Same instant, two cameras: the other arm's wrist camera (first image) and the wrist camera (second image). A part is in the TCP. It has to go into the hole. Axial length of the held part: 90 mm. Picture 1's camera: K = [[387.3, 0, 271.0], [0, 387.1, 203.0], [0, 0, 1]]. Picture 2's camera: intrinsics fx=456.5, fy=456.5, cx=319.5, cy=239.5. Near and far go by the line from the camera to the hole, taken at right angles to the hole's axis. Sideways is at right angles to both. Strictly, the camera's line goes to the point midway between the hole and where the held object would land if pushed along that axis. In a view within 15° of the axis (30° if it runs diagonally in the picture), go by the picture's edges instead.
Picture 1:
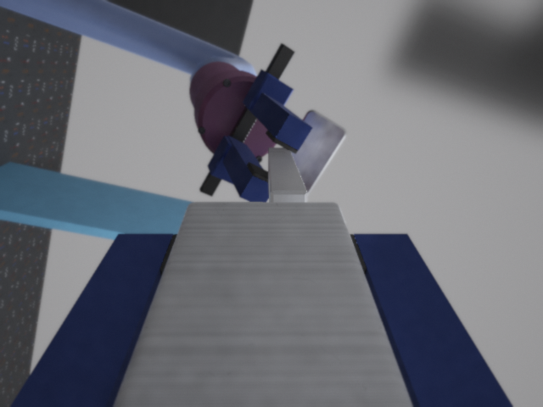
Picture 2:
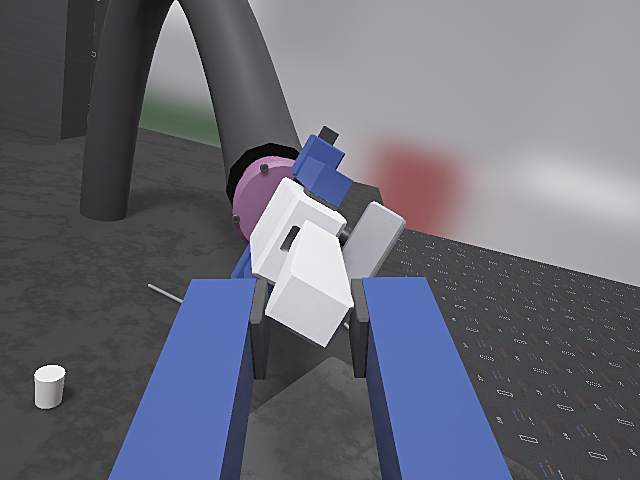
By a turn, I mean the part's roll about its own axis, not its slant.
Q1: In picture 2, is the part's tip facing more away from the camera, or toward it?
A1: away

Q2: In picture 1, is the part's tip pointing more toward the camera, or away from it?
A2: toward

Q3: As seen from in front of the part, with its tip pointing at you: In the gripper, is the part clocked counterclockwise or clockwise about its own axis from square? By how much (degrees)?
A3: counterclockwise, 31°
